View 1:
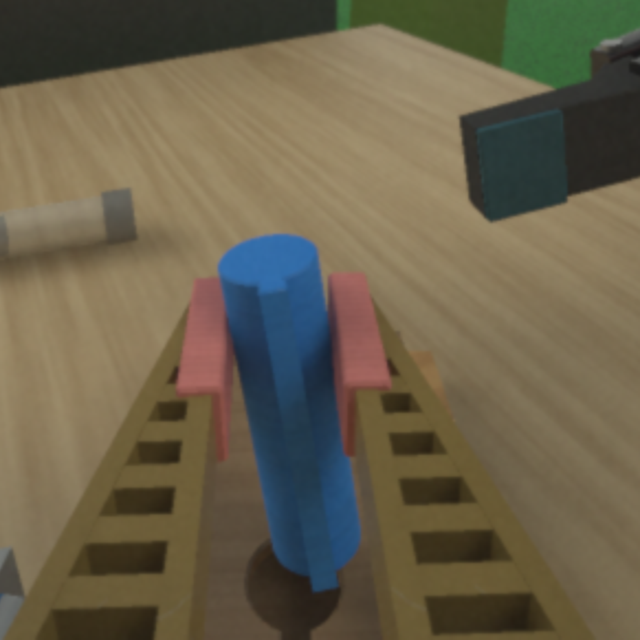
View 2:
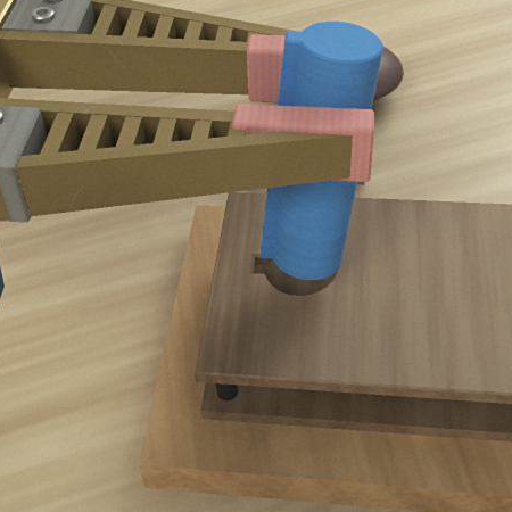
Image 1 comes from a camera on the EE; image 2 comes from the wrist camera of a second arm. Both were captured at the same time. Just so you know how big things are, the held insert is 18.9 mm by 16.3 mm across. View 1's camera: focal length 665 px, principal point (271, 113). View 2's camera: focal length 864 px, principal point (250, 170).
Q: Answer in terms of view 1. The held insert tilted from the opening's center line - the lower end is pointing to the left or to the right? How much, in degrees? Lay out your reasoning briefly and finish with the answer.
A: Lower end at (316, 535)
50 mm back along its center line: (273, 291)
If it were straight, that would be at (313, 310)
The difference has a component of 39.7 px to the left
At about 6.34 px/mm, that's 39.7 / 6.34 = 6.3 mm
Its rear end leans asin(6.3 / 50) = 7° that way, so its lower end points to the right
So: 7° right

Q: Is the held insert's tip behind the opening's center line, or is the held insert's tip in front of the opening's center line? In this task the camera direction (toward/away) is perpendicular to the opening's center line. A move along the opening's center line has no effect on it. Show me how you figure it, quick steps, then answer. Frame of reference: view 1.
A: View 1: lower end at (316, 535), opening at (294, 579)
View 2: lower end at (306, 256), opening at (299, 265)
Let g be the gap along the axis, d the offset away from view 1's camera, and s the offset to the right in view 1
s ≈ 4.2 mm
In view 1 it looks 6.4 mm out along the axis: 0.54 g + 0.84 d - 0.02 s = 6.4
In view 2 it looks 2.1 mm out along the axis: 0.65 g - 0.09 d - 0.76 s = 2.1
Solving: g = 8.5 mm, d = 2.3 mm
So: Behind

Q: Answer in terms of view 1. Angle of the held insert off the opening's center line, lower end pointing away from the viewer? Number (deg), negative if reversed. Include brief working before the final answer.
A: If it were straight, the held insert would be seen about 36° from end-on
It's seen about 43° from end-on
Its rear end leans 43 - 36 = 7° away from the viewer, so its lower end points toward the viewer
So: -7

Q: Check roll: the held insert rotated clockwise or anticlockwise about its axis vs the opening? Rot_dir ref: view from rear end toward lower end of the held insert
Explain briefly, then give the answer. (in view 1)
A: Across its lower end, its midline runs from (272, 544) to (359, 526)
Matched to the opening, that would run from (272, 541) to (360, 530)
So it's rolled about 5° anticlockwise
So: Anticlockwise
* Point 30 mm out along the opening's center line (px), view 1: (290, 459)
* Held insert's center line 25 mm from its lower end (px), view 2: (320, 170)
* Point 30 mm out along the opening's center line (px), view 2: (297, 175)
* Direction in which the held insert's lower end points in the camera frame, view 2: [-0.08, 0.80, 0.60]
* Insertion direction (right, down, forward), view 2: [0.05, 0.73, 0.68]
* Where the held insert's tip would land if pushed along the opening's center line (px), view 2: (307, 280)
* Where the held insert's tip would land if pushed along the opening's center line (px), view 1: (317, 567)

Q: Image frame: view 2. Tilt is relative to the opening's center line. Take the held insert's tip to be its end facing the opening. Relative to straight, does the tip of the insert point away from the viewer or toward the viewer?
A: toward

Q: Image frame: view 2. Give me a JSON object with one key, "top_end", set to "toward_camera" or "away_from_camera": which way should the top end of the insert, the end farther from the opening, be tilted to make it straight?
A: {"top_end": "toward_camera"}
